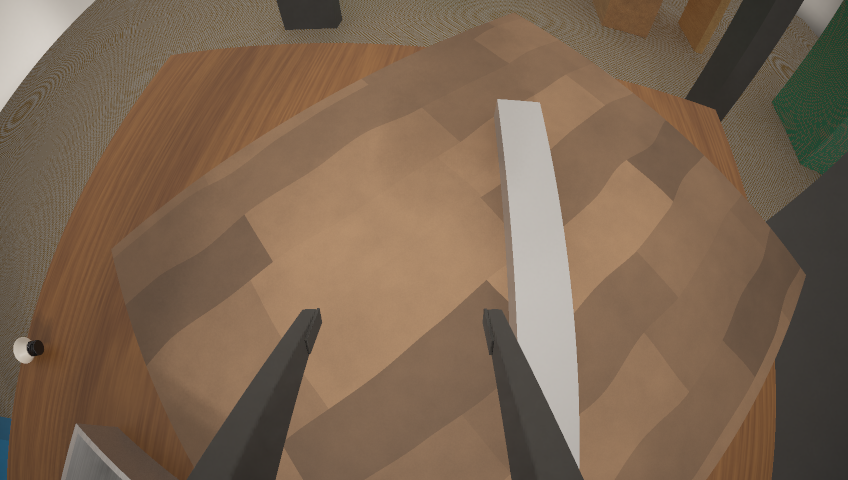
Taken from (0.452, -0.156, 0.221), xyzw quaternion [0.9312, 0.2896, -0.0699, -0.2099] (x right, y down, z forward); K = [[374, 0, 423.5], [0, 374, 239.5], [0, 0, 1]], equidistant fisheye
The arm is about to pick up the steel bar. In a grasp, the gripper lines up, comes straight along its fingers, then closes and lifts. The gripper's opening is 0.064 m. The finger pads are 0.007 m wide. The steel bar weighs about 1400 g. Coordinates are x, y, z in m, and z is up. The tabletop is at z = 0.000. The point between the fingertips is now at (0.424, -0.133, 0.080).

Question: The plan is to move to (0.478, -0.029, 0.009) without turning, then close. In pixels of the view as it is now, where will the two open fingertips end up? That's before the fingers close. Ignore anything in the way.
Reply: (524, 256) and (613, 254)

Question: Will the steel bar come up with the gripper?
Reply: No

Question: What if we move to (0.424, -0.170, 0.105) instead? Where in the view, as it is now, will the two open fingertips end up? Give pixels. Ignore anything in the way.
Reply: (235, 380) and (429, 392)

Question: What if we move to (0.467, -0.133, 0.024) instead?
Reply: (414, 387) and (535, 382)

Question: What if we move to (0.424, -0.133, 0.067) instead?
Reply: (329, 322) and (478, 322)

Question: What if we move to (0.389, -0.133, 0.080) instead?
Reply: (263, 267) and (409, 268)
